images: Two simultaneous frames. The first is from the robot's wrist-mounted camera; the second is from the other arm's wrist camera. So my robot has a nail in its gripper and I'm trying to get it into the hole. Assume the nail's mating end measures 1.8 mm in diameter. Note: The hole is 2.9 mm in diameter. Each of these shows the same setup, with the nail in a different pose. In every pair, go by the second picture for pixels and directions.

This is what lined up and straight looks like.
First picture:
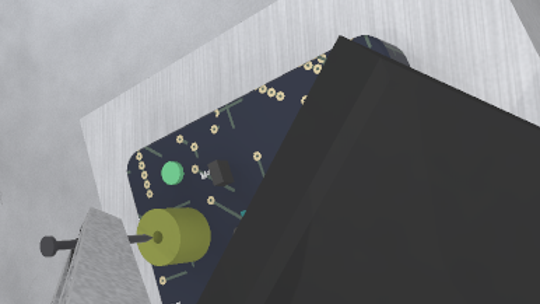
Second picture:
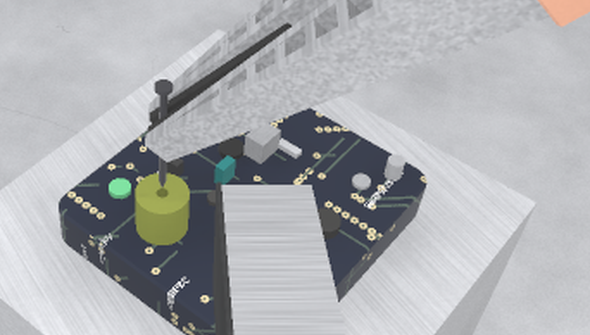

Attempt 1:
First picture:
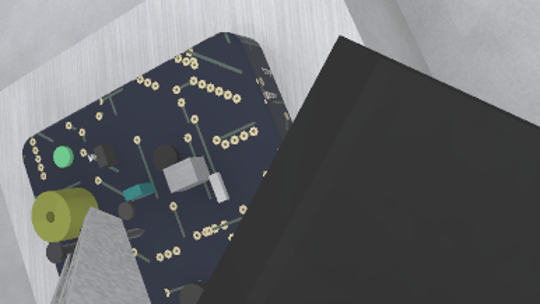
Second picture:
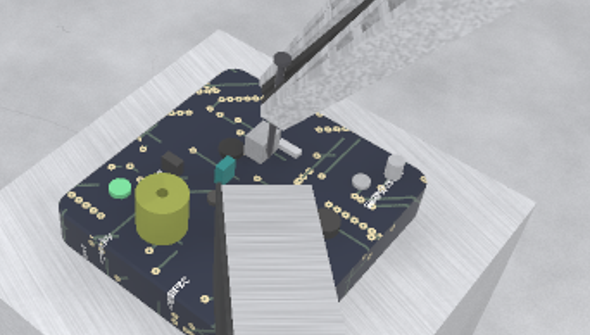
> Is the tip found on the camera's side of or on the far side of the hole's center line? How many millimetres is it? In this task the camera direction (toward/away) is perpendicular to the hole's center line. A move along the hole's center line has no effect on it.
14 mm to the far side
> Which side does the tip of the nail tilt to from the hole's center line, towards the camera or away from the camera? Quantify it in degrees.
0°
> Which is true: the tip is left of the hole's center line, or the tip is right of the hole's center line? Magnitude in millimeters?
25 mm right
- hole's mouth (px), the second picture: (162, 192)
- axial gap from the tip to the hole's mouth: 0 mm

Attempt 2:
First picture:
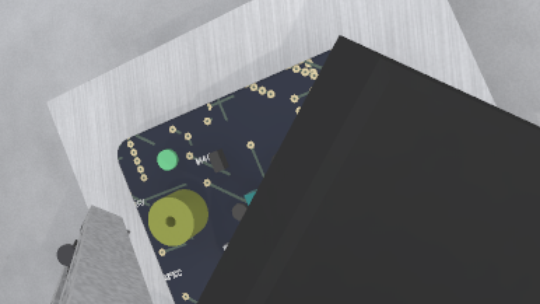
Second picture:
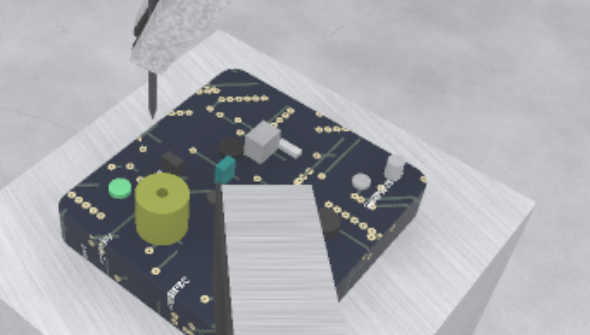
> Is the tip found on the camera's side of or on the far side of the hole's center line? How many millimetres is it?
2 mm to the far side
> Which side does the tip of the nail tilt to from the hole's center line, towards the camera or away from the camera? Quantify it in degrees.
6° towards
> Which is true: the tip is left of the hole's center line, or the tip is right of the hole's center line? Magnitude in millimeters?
2 mm left
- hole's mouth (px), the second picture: (162, 192)
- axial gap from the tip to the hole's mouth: 23 mm

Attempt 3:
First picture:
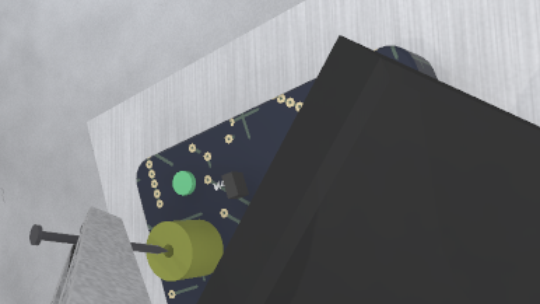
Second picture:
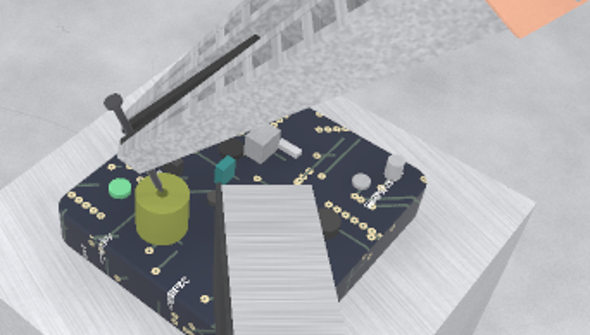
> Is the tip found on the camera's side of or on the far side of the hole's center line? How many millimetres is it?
0 mm
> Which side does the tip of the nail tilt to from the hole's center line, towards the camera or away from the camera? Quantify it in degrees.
2° away
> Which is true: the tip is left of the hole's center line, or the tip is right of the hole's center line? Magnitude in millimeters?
0 mm
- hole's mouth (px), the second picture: (162, 192)
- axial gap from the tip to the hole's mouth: 0 mm

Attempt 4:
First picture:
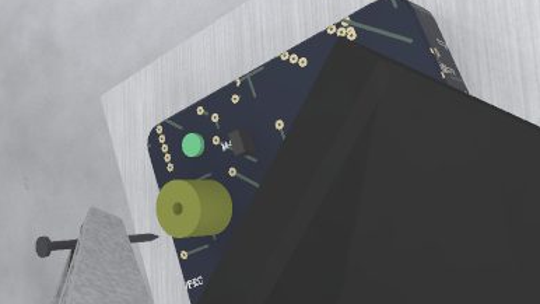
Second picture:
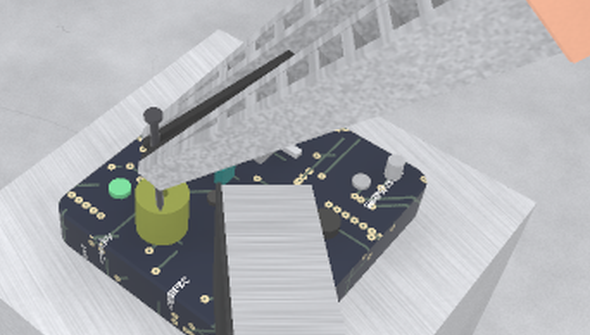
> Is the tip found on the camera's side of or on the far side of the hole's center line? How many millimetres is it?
7 mm to the camera's side
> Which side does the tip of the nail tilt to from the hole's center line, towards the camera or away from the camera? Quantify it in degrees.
2° away
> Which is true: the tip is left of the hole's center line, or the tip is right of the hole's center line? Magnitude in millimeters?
0 mm
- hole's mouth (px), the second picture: (162, 192)
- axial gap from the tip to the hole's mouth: 2 mm

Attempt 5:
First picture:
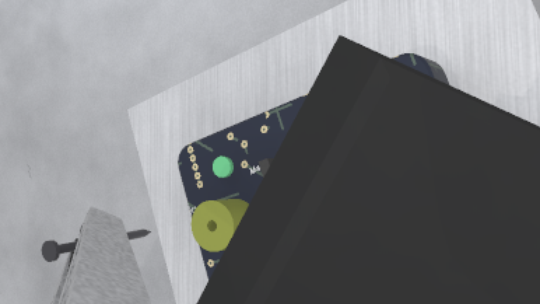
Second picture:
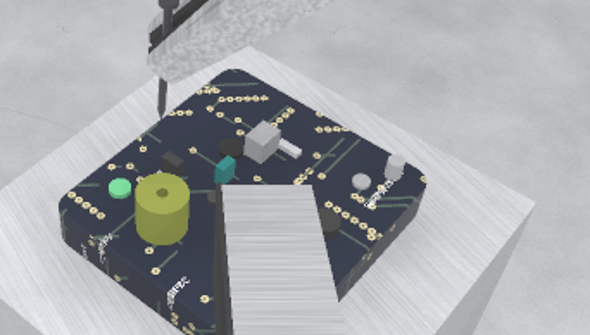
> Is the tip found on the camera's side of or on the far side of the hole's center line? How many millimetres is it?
0 mm
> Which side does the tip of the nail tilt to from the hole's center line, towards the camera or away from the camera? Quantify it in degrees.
1° away
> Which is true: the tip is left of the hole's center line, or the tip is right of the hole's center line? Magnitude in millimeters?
1 mm left
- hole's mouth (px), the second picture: (162, 192)
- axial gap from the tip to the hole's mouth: 25 mm
